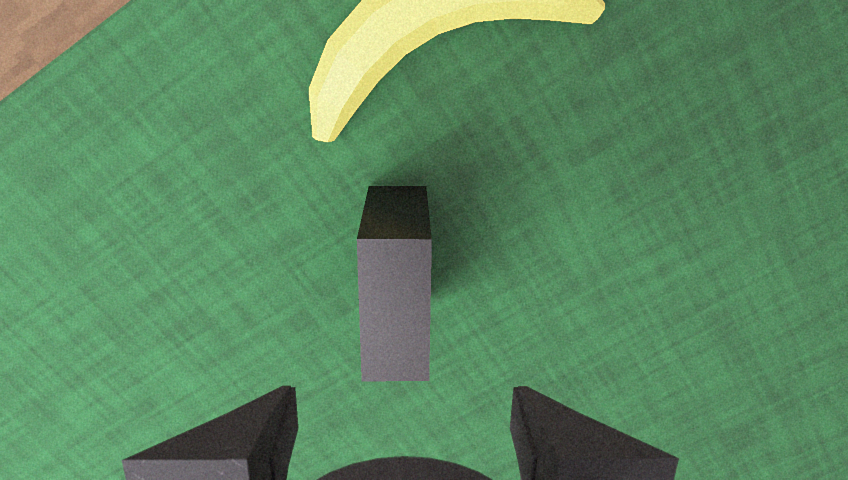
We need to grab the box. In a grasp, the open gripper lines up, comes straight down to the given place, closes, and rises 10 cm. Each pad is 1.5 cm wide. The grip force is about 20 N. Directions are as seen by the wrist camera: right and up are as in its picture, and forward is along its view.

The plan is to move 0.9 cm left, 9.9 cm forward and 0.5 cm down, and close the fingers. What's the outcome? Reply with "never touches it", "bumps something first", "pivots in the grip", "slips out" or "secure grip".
secure grip

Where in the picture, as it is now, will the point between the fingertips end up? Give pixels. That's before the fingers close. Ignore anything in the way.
(393, 356)

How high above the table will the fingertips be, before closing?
5.0 cm

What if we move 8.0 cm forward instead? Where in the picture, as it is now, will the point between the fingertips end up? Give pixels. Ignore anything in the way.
(410, 354)

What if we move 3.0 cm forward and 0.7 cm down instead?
(407, 401)

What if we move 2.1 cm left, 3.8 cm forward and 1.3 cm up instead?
(350, 342)

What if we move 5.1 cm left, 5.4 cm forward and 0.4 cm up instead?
(278, 357)

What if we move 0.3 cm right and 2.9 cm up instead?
(416, 307)

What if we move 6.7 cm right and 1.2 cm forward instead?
(620, 396)

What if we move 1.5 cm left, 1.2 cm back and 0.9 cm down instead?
(347, 452)

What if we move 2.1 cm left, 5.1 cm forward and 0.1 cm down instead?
(353, 372)
